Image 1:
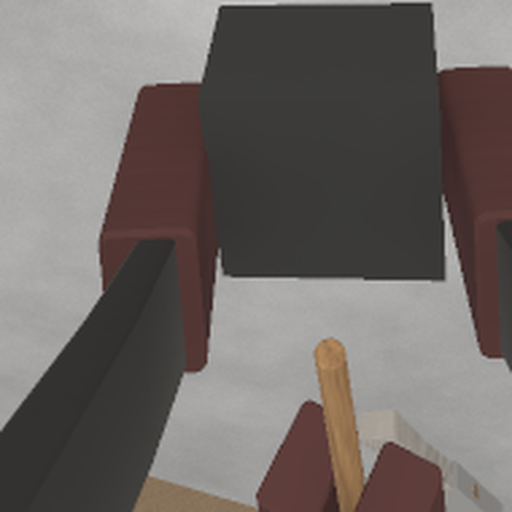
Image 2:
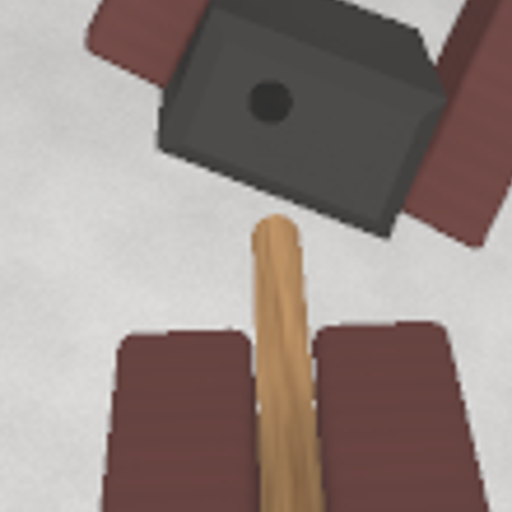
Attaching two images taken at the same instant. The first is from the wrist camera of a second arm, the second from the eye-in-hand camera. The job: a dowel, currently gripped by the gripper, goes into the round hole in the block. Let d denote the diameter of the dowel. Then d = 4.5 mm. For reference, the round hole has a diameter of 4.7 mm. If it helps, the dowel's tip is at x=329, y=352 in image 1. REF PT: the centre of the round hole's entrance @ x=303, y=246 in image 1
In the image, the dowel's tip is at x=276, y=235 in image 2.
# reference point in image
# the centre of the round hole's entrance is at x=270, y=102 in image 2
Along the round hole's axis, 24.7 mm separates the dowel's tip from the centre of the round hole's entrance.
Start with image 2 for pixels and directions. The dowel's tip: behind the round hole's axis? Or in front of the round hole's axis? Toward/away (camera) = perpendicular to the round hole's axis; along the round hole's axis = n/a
Behind

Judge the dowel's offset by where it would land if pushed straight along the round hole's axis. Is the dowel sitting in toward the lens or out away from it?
out

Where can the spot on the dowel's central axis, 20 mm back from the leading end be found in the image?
x=283, y=352

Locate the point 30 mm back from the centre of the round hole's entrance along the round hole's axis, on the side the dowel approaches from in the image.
x=280, y=208

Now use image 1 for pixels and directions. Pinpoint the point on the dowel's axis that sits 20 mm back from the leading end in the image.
x=343, y=437

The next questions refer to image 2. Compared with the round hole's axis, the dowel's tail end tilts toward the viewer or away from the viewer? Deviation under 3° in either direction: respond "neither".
Away

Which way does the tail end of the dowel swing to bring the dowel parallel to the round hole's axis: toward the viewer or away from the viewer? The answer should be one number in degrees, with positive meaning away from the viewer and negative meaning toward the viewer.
-5

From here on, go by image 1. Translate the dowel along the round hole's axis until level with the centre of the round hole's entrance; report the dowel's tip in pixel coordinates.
x=316, y=218

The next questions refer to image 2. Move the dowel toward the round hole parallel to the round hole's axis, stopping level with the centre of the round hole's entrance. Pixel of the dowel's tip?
x=268, y=144

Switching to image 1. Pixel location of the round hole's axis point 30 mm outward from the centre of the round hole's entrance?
x=319, y=408
